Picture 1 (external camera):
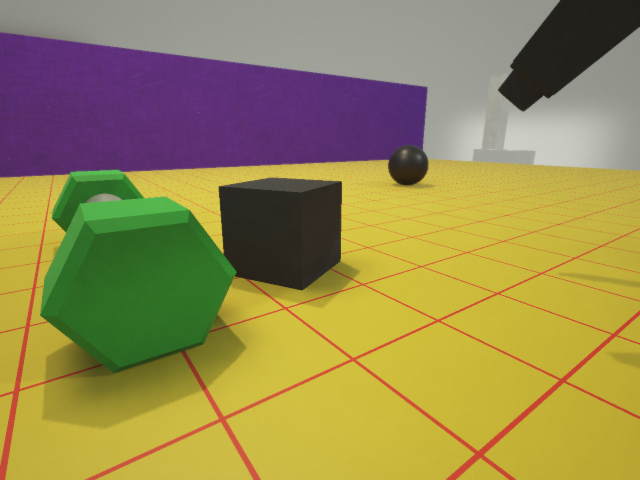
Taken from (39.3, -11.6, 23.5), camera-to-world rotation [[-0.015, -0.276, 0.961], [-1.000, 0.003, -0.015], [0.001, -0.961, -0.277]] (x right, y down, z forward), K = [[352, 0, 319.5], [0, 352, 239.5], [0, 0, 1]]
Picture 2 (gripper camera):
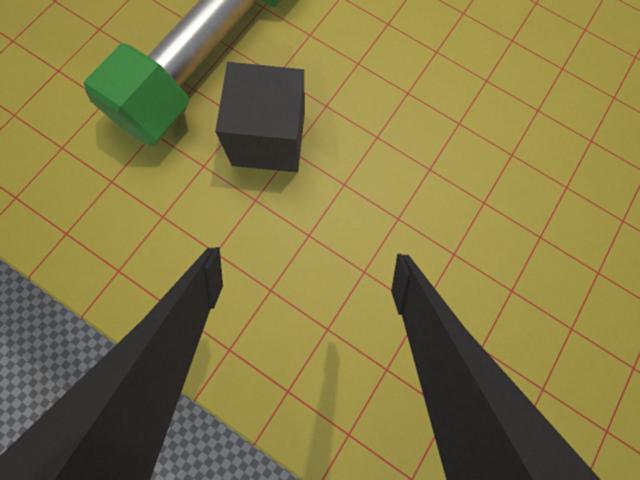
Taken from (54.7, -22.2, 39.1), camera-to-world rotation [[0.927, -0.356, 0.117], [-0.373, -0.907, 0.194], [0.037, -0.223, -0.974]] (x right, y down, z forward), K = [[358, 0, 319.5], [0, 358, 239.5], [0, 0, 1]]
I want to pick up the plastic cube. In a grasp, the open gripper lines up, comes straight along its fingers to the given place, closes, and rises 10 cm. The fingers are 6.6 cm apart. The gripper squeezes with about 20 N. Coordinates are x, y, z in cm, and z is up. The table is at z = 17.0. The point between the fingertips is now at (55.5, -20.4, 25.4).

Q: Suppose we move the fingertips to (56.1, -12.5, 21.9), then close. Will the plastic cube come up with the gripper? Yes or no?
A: No

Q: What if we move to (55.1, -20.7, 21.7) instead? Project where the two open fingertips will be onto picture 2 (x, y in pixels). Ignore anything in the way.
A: (234, 288) and (370, 292)

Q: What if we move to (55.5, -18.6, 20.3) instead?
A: (233, 251) and (357, 255)

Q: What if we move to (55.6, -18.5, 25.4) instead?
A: (209, 222) and (377, 228)

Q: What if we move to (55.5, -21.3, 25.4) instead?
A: (229, 290) and (403, 295)
